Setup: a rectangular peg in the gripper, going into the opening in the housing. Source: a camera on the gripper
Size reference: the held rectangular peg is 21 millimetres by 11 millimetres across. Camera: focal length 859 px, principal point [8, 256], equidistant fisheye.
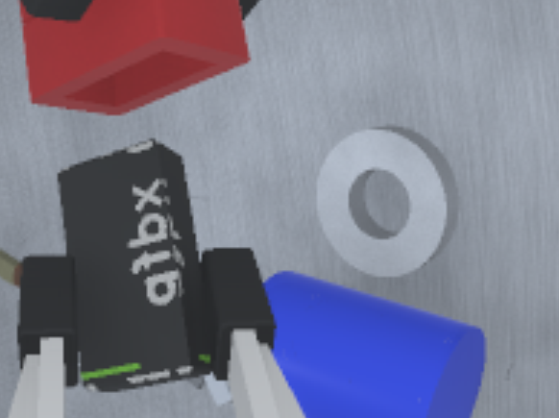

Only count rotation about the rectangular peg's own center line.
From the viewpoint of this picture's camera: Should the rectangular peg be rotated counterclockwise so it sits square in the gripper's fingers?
no
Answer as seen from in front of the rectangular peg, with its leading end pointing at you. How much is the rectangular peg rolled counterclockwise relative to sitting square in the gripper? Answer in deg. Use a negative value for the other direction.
-31
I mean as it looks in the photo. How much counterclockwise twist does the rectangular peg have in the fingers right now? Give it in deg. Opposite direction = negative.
31
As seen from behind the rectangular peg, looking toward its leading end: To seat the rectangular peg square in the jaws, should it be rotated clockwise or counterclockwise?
clockwise
